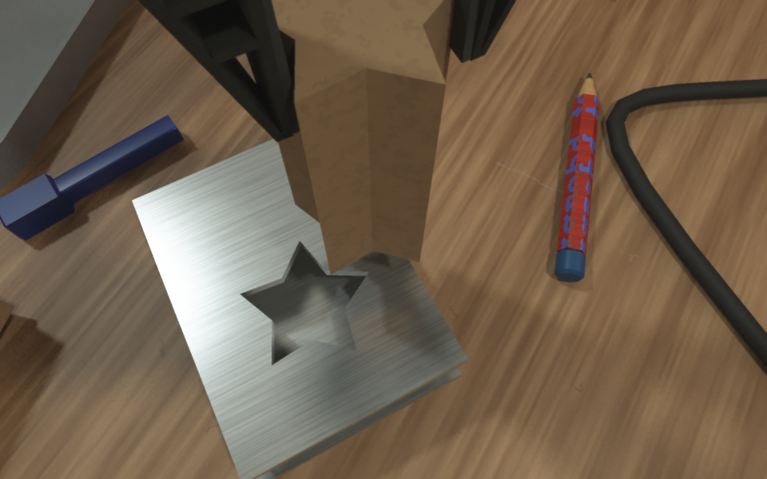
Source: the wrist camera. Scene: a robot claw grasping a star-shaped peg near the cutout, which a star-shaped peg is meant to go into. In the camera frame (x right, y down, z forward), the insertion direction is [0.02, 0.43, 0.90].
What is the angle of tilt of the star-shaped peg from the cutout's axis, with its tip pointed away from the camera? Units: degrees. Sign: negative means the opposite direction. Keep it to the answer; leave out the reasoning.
0

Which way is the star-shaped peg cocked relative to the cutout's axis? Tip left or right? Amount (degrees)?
Left, 1°

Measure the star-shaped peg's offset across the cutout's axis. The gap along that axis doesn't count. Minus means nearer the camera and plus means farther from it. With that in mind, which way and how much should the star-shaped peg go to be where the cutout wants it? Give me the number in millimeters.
-11.9 mm

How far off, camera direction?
11.9 mm too far from the camera.
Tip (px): (366, 214)
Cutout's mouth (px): (307, 302)
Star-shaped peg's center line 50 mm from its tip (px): (360, 89)
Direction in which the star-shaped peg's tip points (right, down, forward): [0.00, 0.44, 0.90]

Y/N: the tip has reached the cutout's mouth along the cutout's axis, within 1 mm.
No
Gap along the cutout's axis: 21.9 mm
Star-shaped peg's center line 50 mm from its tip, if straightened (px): (353, 91)
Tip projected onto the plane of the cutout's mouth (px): (370, 248)
